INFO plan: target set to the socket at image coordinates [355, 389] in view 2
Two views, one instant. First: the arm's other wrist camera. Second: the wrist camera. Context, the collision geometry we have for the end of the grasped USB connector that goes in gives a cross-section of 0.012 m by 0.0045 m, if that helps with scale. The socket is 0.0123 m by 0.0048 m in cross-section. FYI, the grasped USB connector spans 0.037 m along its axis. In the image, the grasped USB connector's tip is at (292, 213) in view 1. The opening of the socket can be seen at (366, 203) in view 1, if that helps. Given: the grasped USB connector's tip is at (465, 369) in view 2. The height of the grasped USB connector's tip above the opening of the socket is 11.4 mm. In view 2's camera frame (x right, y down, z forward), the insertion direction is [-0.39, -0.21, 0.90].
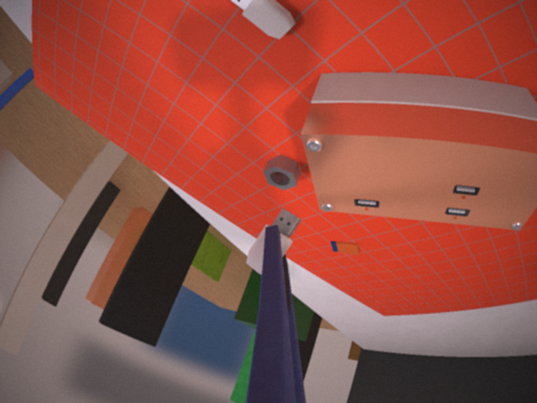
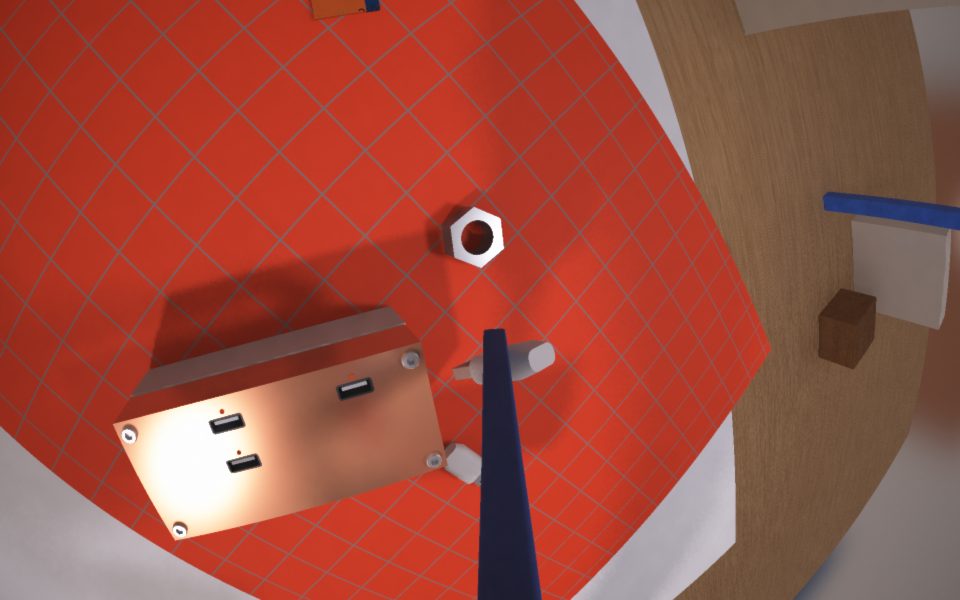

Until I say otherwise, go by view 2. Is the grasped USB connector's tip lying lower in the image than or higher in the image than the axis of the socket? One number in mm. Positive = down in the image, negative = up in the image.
-6.7
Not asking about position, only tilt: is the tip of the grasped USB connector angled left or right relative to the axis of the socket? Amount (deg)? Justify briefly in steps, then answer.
Tip at (465, 369)
30 mm back along its center line: (526, 359)
If it were straight, that would be at (500, 402)
The difference has a component of 31.4 px right
At about 2.9 px/mm, that's 31.4 / 2.9 = 10.8 mm
Its tail end leans asin(10.8 / 30) = 21° that way, so its tip points left
=> left, 21°
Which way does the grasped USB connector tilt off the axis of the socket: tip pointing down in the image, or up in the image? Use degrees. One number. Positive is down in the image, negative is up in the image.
21
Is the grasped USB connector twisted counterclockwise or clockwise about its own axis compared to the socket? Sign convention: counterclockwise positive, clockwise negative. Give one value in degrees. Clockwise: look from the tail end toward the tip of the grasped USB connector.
-1
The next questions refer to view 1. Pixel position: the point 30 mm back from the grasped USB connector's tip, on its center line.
(262, 258)
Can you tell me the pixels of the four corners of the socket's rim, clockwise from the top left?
(355, 199), (378, 201), (377, 207), (355, 204)
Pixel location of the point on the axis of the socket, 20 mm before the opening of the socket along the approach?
(362, 235)
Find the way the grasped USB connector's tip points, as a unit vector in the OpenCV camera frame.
[0.55, -0.83, 0.03]
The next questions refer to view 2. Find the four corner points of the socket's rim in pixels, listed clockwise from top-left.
(337, 387), (369, 378), (372, 390), (341, 399)
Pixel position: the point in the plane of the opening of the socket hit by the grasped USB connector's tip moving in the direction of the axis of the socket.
(454, 358)
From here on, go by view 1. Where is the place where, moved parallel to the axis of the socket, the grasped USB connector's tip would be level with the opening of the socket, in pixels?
(297, 197)
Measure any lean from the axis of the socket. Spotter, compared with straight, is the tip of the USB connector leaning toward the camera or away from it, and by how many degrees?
Toward the camera, 25°
